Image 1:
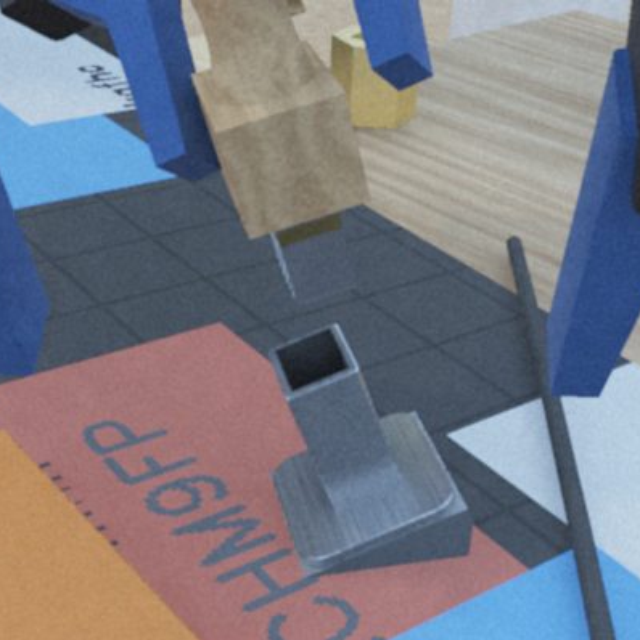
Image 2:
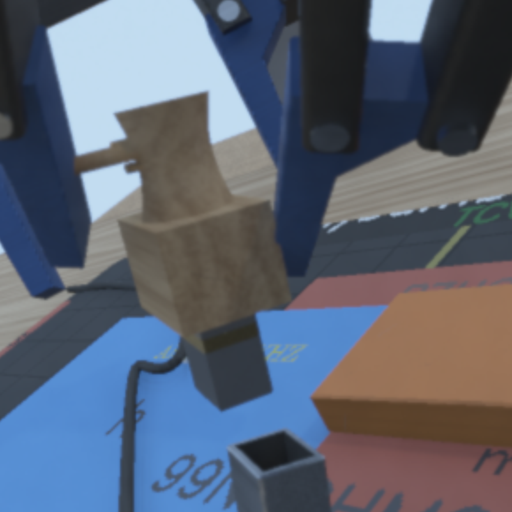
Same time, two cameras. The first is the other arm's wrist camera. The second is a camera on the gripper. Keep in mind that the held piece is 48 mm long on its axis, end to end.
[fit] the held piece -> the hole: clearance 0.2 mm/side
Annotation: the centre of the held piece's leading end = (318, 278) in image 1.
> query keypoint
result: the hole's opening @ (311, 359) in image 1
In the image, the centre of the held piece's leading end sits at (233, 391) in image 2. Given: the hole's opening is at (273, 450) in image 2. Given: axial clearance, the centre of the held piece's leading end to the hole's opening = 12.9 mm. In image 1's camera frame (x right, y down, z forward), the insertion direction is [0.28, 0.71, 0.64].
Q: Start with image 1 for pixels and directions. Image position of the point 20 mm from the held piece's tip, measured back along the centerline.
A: (285, 159)

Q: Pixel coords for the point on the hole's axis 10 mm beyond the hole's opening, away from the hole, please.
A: (290, 309)

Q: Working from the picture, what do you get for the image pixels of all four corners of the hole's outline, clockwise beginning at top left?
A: (274, 350), (330, 327), (349, 367), (291, 392)

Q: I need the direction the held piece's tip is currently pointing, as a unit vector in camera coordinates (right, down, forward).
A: [0.20, 0.75, 0.63]

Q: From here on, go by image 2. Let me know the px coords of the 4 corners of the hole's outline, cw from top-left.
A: (234, 445), (283, 430), (316, 455), (262, 472)

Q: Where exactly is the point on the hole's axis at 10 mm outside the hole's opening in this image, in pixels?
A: (266, 397)

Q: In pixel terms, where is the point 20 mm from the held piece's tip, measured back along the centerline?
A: (205, 279)

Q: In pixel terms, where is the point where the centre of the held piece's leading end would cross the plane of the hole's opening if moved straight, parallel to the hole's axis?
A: (244, 461)

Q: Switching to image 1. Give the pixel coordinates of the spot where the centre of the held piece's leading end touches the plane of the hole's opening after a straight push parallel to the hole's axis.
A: (343, 343)

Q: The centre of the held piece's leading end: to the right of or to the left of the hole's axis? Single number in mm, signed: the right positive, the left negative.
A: 5.9

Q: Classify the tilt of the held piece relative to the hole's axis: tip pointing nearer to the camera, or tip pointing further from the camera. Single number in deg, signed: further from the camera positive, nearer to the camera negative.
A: 0

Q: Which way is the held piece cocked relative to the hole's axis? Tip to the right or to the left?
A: Left

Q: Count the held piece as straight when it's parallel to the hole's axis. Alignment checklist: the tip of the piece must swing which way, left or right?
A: right

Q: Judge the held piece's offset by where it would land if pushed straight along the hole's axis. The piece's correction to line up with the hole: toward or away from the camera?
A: Toward

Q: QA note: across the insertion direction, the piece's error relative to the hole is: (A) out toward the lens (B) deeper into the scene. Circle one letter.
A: B

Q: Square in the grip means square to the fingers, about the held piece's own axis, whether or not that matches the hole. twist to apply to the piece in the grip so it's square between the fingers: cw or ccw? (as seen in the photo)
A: cw

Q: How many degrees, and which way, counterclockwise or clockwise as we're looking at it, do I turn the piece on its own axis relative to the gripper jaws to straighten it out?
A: 22 degrees clockwise

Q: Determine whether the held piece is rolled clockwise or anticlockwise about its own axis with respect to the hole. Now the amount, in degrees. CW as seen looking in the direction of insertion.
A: 0°

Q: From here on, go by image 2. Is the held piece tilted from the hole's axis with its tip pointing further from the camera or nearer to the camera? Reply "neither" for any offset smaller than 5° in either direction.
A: neither

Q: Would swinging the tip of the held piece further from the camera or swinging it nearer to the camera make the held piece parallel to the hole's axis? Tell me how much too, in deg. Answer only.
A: 2° nearer
